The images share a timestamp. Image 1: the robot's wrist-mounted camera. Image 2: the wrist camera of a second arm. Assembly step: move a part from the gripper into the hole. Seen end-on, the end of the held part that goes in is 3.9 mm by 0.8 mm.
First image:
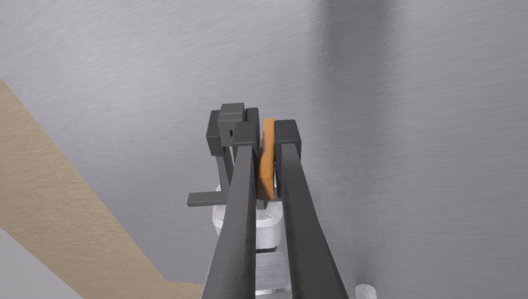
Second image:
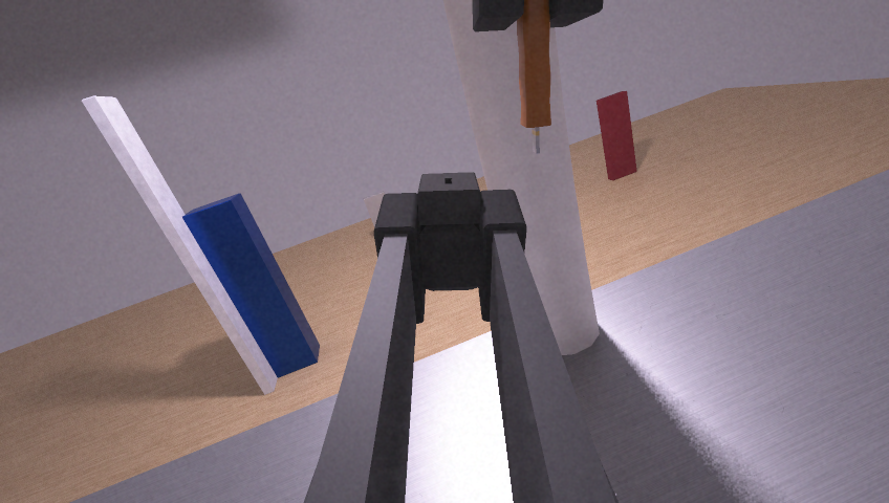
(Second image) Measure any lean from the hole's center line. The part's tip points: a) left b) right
b

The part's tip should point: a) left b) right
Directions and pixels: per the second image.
a

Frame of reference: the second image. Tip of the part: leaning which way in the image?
Right

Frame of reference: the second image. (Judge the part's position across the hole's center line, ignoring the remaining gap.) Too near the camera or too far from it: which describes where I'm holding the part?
Too far from it.

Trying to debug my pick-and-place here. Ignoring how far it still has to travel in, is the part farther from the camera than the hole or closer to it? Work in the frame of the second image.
Farther

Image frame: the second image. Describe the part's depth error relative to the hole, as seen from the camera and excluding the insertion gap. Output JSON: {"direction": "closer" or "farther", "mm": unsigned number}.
{"direction": "farther", "mm": 9.5}

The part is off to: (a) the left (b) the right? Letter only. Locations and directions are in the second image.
b
